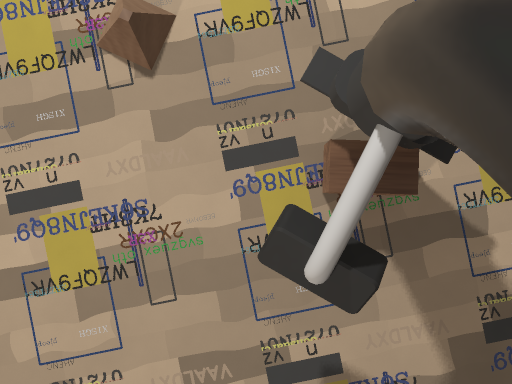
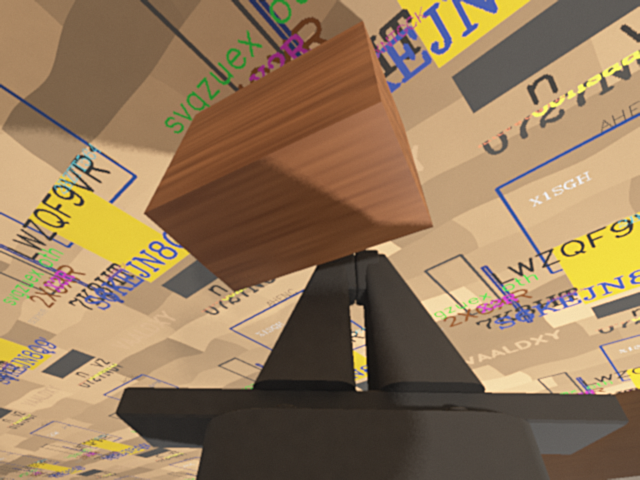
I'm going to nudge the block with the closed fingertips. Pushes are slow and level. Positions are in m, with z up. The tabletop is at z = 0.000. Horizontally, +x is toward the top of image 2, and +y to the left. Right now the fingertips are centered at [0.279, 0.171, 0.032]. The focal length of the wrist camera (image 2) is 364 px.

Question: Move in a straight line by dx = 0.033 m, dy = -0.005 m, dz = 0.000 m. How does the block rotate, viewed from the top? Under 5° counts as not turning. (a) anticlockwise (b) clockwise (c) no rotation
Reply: a

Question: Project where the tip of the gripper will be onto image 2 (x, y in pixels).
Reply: [379, 174]

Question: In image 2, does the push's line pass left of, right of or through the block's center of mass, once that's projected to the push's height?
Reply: Right of it
